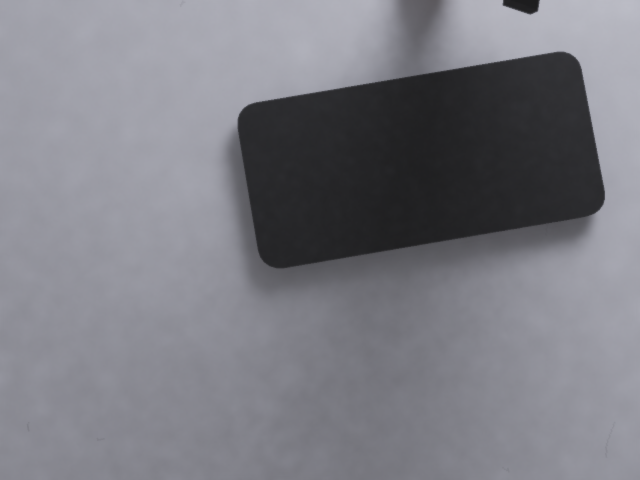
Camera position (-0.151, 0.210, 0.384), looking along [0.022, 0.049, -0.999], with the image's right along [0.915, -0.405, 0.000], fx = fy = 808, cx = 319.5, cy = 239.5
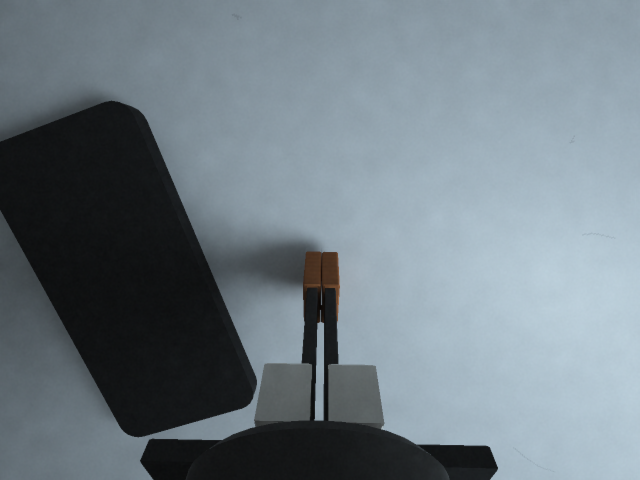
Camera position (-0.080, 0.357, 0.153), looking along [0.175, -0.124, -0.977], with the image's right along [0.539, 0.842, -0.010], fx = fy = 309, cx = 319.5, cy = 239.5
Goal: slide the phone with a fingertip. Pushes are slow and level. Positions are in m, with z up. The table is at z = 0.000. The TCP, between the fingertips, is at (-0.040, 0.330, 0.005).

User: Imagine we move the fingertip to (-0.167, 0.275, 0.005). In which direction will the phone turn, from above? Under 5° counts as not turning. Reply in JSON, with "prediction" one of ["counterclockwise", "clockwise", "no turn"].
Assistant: {"prediction": "counterclockwise"}
